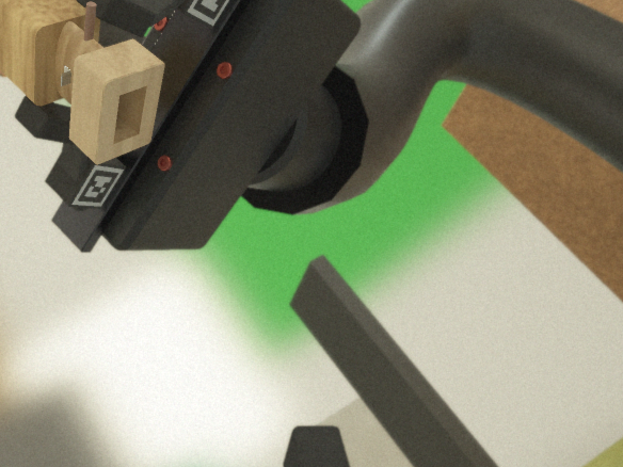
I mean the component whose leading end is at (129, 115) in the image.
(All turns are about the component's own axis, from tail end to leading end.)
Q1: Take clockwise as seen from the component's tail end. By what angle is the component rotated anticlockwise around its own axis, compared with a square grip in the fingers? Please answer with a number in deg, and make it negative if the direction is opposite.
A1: -31
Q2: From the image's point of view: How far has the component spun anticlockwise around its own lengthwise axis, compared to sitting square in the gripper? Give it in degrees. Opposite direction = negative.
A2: +31
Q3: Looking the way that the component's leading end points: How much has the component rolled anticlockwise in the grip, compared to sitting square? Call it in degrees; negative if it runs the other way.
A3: -31
